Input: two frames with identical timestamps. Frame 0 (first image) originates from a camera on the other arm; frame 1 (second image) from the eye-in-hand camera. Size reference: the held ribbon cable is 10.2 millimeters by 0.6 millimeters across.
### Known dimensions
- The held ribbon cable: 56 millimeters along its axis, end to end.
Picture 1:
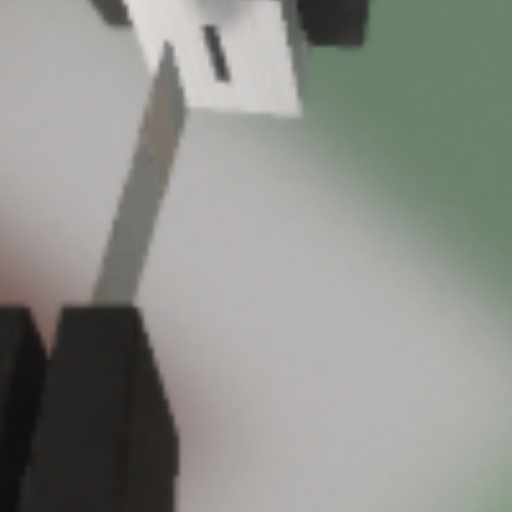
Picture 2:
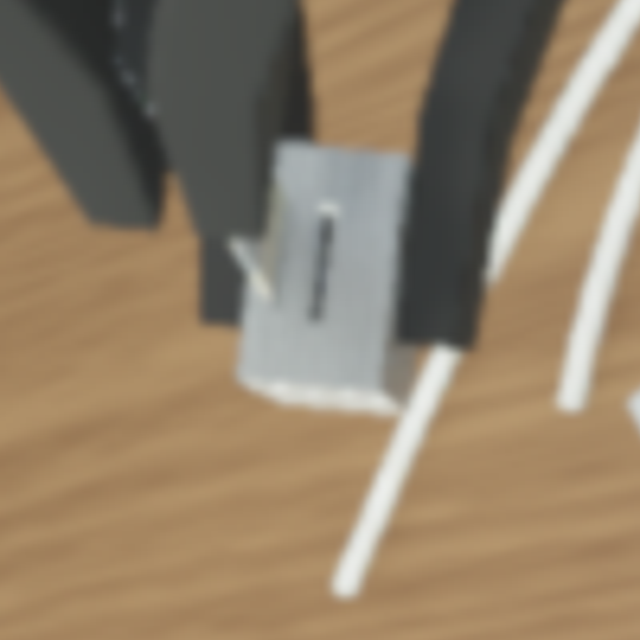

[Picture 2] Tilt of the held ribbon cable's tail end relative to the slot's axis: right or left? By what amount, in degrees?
0 degrees
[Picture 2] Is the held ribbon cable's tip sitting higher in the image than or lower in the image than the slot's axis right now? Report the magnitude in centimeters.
0.04 cm higher
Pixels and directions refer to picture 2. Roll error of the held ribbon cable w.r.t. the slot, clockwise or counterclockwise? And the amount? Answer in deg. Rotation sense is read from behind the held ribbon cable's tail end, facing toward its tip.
2 degrees counterclockwise
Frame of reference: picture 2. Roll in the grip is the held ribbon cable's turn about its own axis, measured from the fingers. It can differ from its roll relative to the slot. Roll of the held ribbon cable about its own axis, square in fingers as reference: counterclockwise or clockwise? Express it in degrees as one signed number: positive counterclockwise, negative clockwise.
0
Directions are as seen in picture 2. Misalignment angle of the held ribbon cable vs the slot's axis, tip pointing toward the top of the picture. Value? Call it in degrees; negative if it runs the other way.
-10
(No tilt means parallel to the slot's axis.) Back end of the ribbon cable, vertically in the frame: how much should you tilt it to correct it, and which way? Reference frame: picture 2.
10°, down
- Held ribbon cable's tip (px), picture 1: (177, 76)
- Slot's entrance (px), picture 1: (217, 55)
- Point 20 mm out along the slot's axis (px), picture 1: (178, 257)
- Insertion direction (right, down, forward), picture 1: [0.05, -0.89, 0.45]
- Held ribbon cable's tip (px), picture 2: (283, 258)
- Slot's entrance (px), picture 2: (321, 266)
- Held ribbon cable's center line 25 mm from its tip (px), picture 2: (224, 156)
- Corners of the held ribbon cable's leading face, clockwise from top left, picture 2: (286, 207), (293, 207), (280, 310), (273, 309)
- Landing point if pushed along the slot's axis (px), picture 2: (288, 262)
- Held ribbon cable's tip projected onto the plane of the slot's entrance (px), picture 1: (181, 52)
